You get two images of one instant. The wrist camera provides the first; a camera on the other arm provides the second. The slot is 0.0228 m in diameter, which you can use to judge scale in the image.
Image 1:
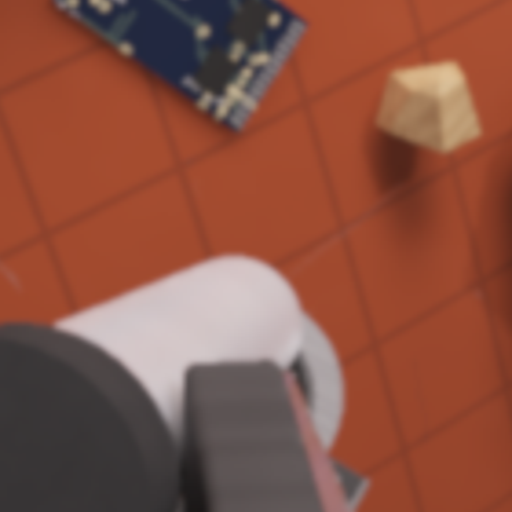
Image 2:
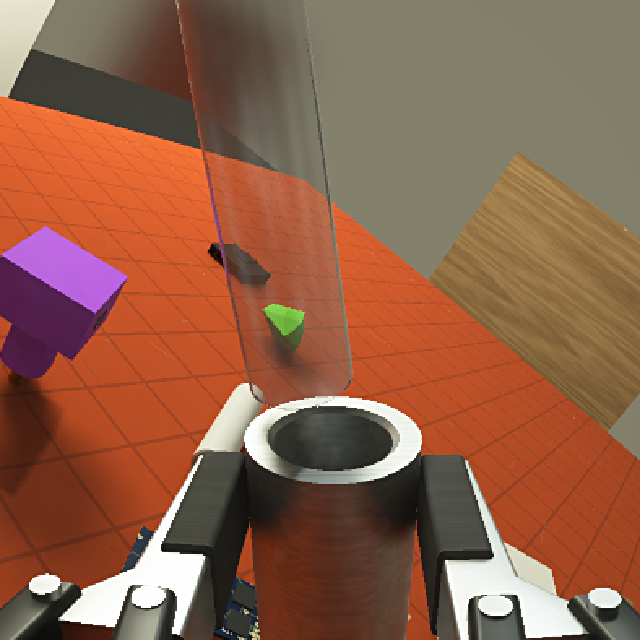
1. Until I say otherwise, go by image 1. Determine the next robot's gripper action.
Swing the held tube's tail end 10° right and 3° up in the image, pivoting on its leading end. Shift the held tube 11.5 mm down in the image. Then guide it straight in.
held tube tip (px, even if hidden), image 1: [233, 325]
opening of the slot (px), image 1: [234, 397]
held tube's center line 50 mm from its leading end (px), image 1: [174, 369]
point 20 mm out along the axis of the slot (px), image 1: [239, 411]
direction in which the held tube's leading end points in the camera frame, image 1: [0.26, 0.08, 0.96]
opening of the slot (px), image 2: [333, 435]
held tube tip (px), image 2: [301, 382]
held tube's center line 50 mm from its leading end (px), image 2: [260, 134]
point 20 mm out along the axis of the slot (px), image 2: [333, 337]
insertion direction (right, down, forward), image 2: [-0.01, 0.95, 0.31]
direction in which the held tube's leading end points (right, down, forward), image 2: [0.12, 0.89, 0.43]
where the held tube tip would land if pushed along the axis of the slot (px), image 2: [302, 411]
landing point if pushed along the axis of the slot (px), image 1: [232, 323]
